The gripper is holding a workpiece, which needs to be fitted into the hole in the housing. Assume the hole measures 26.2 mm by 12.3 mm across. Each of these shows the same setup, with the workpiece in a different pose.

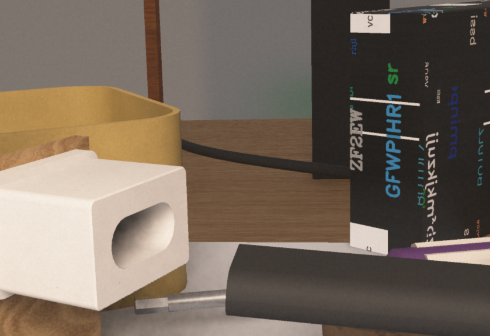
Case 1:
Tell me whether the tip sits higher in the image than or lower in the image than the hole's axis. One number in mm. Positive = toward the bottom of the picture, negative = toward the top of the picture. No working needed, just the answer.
6.4
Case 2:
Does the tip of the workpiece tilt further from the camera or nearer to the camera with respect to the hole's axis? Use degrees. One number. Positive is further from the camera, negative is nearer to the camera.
-22

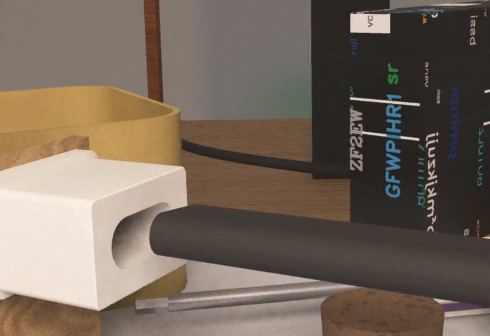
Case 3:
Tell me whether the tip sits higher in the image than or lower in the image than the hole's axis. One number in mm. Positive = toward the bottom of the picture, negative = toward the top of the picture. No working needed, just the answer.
-2.4
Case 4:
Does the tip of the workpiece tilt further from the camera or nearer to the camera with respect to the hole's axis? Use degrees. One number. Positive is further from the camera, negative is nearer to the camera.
0

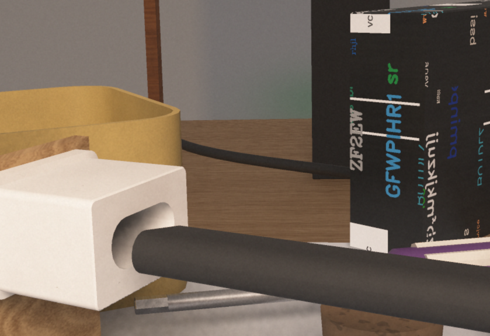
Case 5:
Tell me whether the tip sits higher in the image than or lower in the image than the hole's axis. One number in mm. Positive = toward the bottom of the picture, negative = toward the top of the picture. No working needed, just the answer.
2.6
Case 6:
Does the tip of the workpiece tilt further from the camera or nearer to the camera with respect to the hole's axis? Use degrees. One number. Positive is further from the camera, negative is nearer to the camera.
0

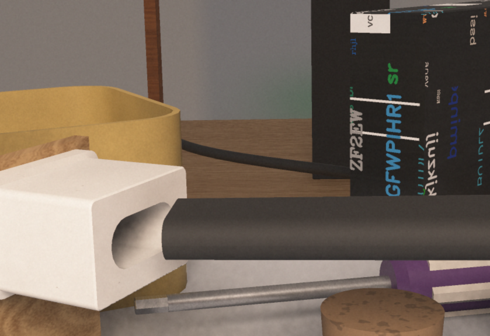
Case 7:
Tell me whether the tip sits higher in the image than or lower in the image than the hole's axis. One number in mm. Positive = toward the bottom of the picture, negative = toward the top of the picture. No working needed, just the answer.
-2.4
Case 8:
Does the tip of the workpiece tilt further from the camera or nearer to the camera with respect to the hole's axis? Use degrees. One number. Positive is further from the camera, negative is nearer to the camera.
-19
